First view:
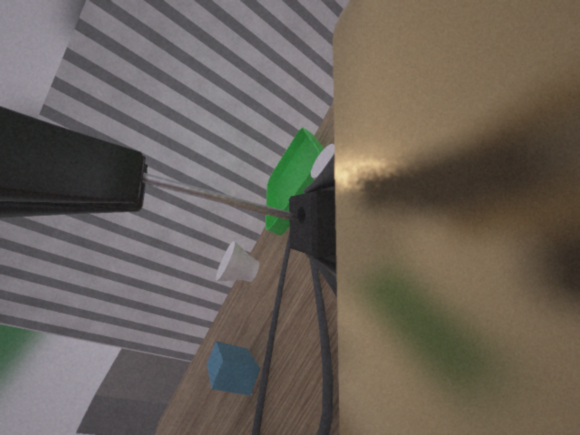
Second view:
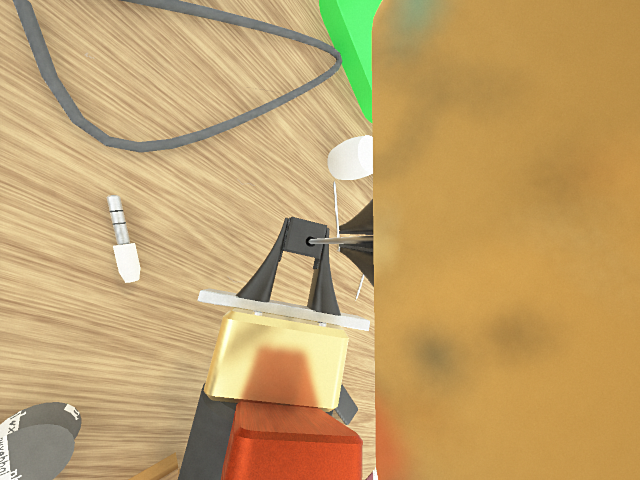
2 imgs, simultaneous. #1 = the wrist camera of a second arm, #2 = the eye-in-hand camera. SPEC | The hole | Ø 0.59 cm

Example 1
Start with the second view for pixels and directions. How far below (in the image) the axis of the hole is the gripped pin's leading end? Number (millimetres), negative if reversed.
+0.1
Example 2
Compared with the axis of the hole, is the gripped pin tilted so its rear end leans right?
yes
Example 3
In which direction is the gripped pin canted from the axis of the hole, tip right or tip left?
left
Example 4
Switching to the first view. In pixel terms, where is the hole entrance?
(301, 215)
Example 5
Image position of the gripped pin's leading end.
(299, 218)
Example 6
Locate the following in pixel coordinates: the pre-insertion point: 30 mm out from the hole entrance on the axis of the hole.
(212, 217)
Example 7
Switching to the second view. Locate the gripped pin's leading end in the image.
(308, 241)
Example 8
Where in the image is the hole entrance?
(310, 241)
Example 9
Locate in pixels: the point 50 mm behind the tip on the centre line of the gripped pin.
(360, 239)
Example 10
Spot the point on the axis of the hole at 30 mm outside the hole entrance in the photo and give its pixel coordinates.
(320, 240)
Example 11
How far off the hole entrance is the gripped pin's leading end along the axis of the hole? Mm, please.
0.8 mm
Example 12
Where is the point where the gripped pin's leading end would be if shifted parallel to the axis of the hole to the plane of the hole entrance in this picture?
(308, 241)
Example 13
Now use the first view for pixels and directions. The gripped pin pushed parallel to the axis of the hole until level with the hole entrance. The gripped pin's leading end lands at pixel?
(301, 218)
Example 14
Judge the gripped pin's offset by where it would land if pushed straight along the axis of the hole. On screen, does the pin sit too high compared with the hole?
No
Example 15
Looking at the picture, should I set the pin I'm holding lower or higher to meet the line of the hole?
higher
